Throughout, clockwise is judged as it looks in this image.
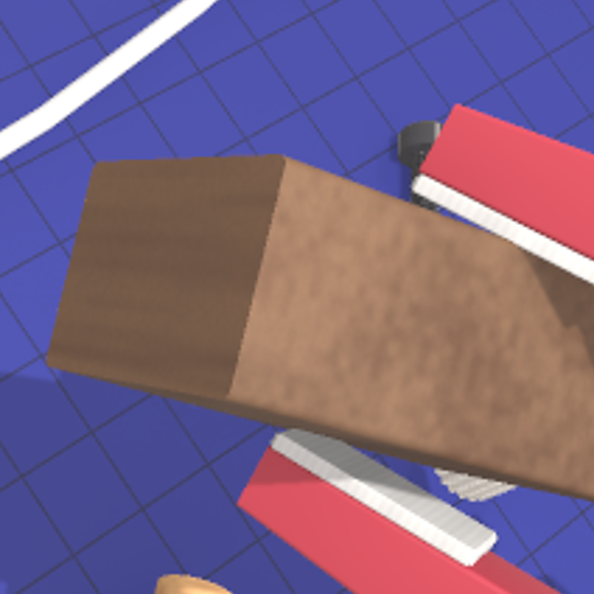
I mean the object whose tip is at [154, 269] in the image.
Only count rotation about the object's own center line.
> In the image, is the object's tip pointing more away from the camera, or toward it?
Toward
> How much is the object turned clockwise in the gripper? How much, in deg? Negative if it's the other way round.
-21
